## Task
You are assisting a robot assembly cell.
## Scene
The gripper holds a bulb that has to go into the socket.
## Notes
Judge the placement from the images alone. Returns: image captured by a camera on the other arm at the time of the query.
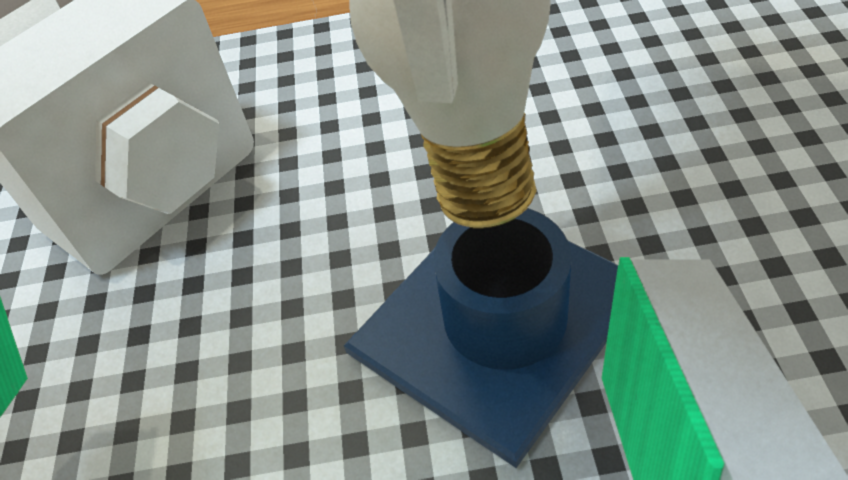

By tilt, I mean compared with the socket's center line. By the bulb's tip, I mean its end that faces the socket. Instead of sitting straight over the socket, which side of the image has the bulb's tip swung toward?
Right

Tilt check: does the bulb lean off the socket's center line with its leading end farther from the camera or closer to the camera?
closer

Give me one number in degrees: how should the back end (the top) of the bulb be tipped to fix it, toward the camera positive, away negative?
+9°

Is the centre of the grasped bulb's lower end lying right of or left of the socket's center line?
left

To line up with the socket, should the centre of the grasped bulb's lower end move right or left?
right

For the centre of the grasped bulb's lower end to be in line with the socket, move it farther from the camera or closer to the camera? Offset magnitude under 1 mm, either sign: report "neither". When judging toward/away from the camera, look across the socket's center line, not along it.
closer

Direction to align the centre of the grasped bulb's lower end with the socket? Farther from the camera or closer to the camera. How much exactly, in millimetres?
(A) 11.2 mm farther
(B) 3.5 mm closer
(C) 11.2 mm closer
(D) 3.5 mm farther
B
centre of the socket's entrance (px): [501, 256]
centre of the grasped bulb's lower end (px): [487, 197]
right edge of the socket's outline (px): [552, 252]
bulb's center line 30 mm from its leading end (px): [455, 38]
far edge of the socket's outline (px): [499, 217]
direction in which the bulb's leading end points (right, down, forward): [0.21, 0.73, 0.65]
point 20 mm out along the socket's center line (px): [497, 179]
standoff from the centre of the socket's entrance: 12.1 mm
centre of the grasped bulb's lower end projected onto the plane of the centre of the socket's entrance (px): [490, 241]
